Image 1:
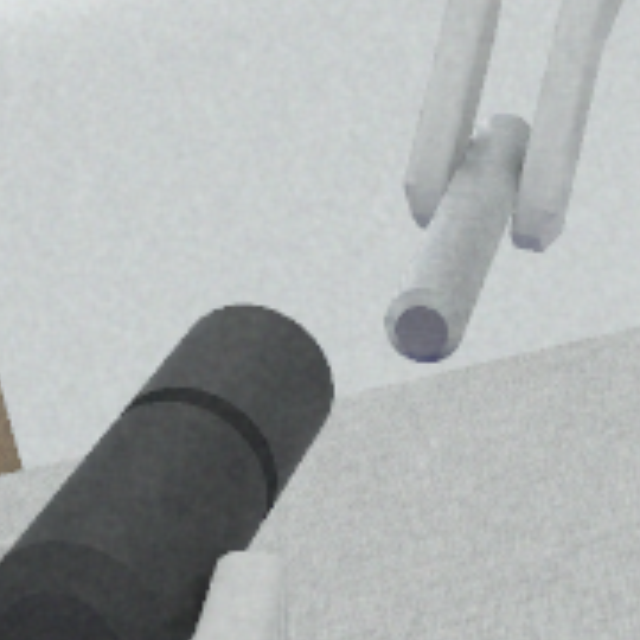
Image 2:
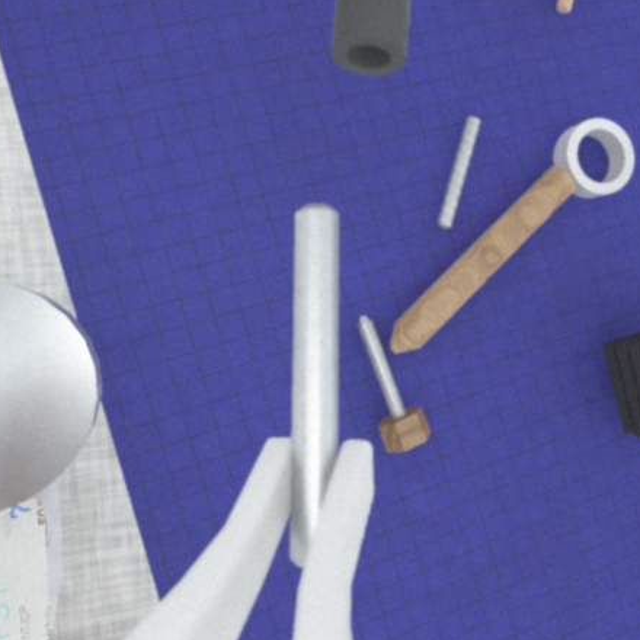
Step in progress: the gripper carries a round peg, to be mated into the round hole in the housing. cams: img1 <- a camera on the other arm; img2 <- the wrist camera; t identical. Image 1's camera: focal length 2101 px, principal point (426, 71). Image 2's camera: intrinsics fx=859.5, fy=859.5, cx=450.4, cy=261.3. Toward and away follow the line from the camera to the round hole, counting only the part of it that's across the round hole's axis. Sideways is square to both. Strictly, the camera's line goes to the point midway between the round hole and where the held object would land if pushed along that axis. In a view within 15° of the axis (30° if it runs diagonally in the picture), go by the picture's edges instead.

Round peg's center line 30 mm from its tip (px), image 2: (314, 453)
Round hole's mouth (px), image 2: (368, 56)
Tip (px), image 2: (317, 207)
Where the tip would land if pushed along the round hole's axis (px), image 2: (330, 74)
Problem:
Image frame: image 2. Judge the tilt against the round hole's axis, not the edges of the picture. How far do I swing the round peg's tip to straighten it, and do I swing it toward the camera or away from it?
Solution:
3°, away from the camera
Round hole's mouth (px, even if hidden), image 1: (254, 379)
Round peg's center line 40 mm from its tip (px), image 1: (502, 148)
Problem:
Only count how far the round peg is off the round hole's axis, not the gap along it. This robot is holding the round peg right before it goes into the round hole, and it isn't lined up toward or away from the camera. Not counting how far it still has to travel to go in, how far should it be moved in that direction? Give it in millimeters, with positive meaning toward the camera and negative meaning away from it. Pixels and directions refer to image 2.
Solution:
+5.6 mm
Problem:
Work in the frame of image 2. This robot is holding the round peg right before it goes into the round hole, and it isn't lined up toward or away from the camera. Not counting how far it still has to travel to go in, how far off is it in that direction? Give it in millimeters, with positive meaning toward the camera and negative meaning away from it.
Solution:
-5.6 mm
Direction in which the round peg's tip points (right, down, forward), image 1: [-0.17, 0.27, -0.95]
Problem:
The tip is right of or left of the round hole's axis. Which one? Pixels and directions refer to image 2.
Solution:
Left
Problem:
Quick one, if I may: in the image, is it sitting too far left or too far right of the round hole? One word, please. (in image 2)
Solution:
left
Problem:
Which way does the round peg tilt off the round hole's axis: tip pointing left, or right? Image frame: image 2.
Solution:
Left
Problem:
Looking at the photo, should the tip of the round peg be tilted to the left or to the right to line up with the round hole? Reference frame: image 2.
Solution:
To the right.
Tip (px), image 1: (421, 331)
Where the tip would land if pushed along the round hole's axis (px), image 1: (341, 469)
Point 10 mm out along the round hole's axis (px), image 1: (306, 307)
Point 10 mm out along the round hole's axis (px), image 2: (362, 129)
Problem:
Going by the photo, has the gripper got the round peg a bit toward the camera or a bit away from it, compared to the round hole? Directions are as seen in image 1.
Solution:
A bit away from the camera, 1.9 mm.
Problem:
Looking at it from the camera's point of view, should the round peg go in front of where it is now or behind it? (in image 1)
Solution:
front
